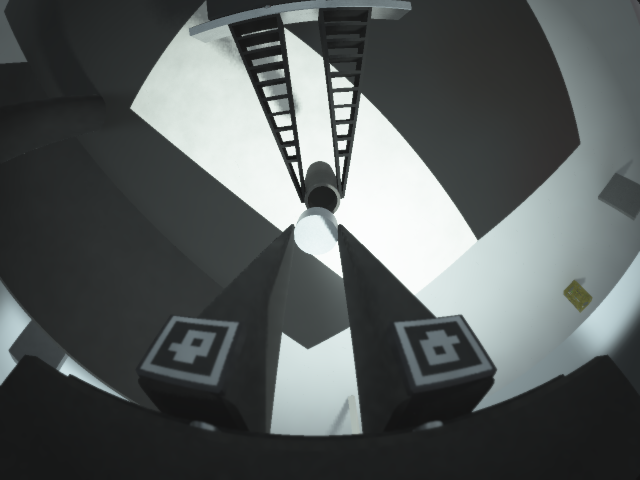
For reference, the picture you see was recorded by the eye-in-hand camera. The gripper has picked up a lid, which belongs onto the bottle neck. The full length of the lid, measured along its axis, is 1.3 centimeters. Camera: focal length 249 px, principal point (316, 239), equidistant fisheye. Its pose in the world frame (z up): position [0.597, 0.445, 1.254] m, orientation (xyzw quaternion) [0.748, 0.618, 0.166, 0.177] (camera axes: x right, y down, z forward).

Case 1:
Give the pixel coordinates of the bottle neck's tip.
(322, 200)
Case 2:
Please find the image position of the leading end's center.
(317, 226)
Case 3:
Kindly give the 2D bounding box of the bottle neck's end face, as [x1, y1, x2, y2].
[305, 183, 339, 217]
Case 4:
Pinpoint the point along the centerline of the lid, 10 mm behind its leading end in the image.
(316, 233)
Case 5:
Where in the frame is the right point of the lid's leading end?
(337, 225)
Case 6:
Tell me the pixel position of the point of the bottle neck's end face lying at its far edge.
(323, 217)
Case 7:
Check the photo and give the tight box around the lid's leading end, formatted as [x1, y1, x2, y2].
[297, 206, 337, 244]
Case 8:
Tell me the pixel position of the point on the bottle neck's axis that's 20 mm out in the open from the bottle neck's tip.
(323, 210)
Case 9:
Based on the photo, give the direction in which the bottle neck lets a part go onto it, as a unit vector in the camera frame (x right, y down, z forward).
[0.00, -0.40, 0.92]
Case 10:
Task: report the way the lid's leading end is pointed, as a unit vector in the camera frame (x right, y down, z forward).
[0.07, -0.45, 0.89]
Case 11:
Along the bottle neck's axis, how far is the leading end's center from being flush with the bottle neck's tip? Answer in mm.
Hard to tell when looking along the axis: roughly 0 to 7 mm. A look from the side would settle it.
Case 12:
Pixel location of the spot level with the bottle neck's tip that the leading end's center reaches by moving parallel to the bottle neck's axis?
(317, 225)
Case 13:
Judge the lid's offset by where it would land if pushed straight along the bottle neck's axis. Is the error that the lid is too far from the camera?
Yes
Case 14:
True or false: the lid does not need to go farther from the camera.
True
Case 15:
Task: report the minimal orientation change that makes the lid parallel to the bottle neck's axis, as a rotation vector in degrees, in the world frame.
[-5, -3, 0]
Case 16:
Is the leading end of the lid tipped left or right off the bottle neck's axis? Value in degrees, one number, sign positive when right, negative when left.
4
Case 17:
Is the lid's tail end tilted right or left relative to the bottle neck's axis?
Left
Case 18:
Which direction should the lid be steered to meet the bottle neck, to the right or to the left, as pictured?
It should be steered to the right.
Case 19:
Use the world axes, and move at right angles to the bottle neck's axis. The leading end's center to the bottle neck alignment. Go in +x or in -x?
-x
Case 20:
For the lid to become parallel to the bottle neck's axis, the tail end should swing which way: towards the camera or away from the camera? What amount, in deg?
Towards, 4°
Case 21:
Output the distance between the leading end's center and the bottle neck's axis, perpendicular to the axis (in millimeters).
16 mm
